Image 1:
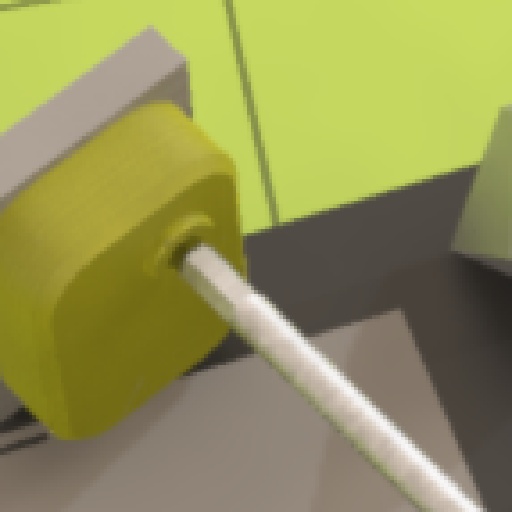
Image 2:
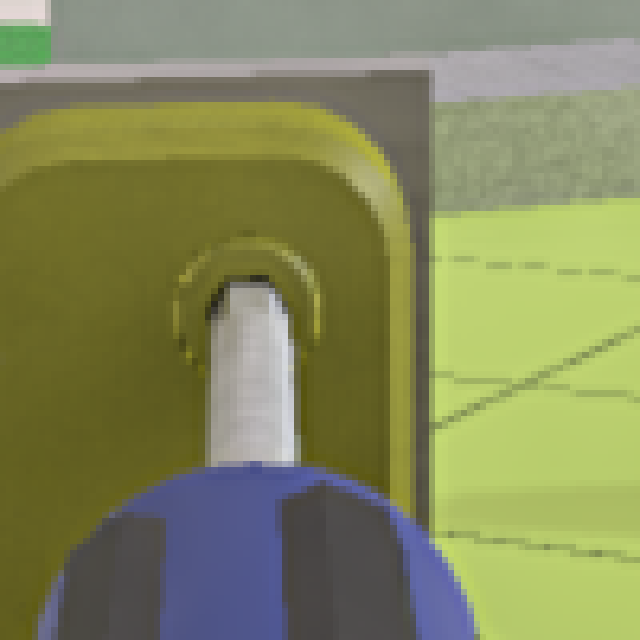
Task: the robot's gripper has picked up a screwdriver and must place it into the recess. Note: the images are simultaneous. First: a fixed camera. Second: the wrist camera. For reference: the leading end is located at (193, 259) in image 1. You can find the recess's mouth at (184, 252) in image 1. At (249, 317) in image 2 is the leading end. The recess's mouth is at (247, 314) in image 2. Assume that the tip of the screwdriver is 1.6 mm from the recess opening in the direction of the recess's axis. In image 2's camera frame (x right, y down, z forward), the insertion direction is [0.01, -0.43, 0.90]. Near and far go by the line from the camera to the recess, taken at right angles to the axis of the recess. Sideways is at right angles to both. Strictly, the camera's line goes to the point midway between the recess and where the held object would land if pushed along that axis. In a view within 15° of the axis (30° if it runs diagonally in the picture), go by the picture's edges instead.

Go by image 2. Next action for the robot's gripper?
It's lined up and straight, so push it straight in.
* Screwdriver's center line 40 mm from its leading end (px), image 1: (409, 470)
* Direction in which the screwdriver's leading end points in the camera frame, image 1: [-0.65, -0.57, 0.50]
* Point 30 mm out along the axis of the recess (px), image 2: (249, 418)
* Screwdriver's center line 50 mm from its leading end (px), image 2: (253, 501)
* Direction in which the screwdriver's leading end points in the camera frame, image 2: [0.01, -0.42, 0.91]
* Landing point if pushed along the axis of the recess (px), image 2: (249, 312)
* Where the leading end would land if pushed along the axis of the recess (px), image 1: (185, 251)
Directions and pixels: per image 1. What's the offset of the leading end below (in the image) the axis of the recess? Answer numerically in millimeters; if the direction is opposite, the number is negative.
-0.2
